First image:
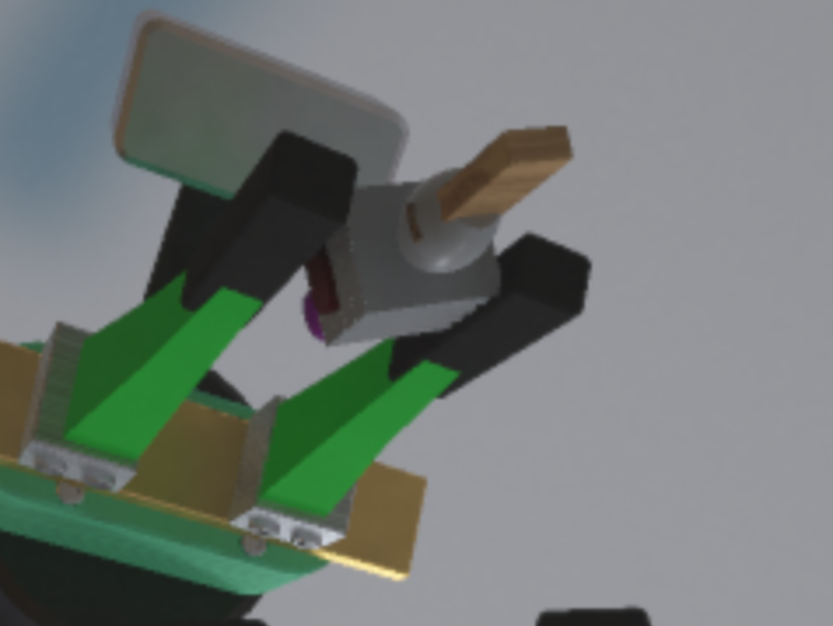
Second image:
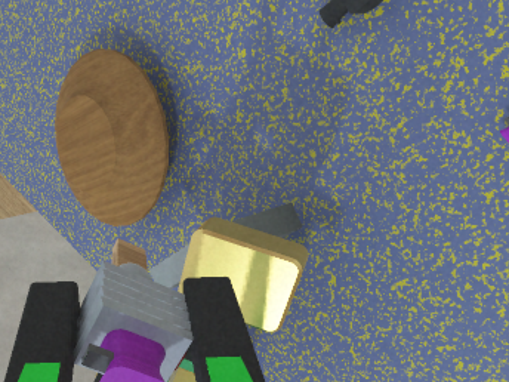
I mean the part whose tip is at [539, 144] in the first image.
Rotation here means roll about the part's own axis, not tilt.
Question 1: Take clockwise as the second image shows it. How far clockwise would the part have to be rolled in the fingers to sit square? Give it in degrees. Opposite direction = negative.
-27
